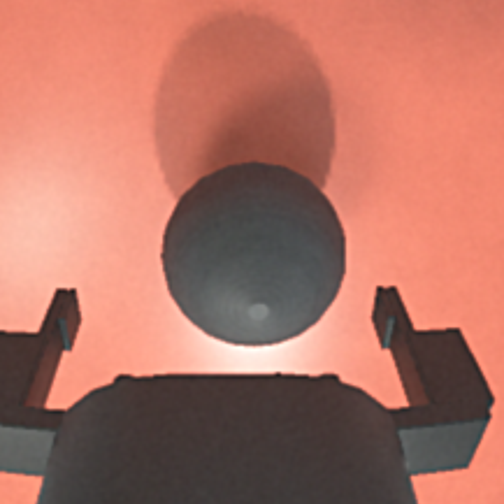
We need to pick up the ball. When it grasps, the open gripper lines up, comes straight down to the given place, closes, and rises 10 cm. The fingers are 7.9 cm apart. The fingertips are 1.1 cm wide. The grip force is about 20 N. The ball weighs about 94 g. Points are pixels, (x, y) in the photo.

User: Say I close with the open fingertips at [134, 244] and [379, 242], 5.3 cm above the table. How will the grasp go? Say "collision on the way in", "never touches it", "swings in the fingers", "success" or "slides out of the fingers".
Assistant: slides out of the fingers
